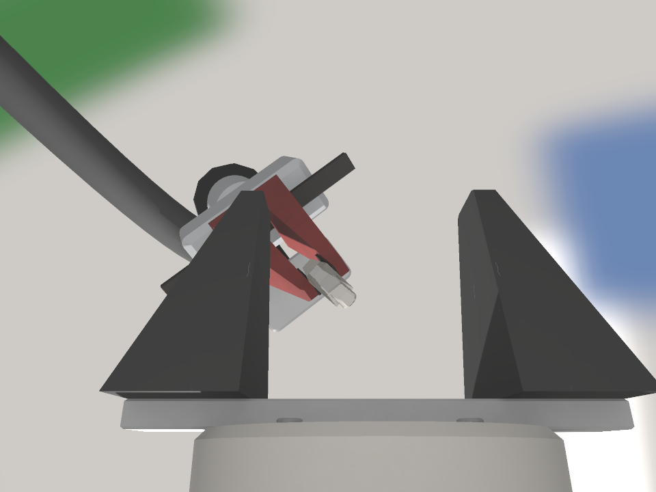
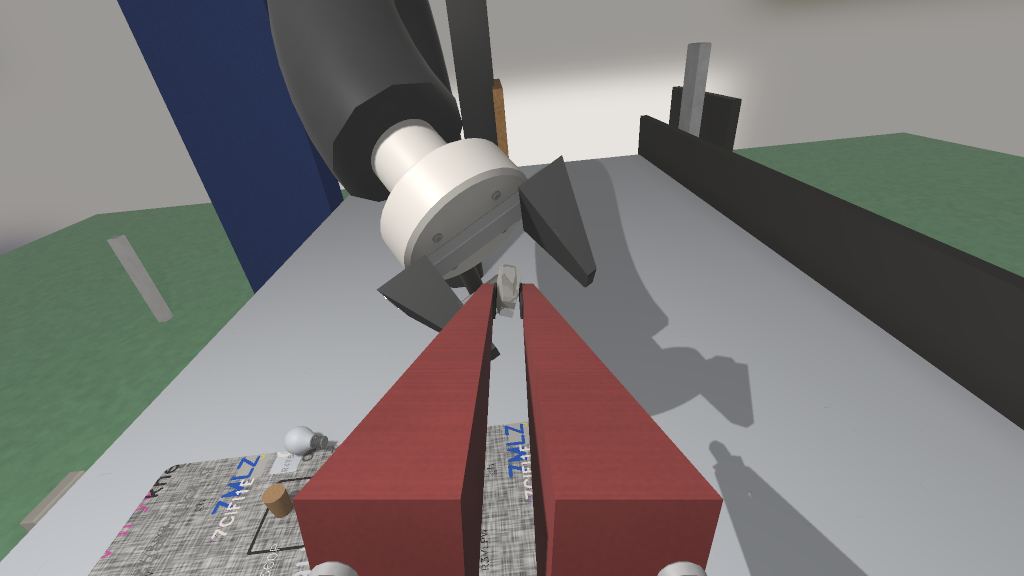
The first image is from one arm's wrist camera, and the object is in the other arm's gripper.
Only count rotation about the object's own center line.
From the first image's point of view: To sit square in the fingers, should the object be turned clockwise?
Yes
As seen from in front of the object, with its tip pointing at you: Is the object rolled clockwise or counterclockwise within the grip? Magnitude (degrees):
Counterclockwise, 11.8°
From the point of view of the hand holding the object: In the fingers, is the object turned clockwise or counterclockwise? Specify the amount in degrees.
Clockwise, 11.8°
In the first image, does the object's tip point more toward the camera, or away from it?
Toward
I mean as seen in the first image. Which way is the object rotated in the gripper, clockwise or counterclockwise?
Counterclockwise
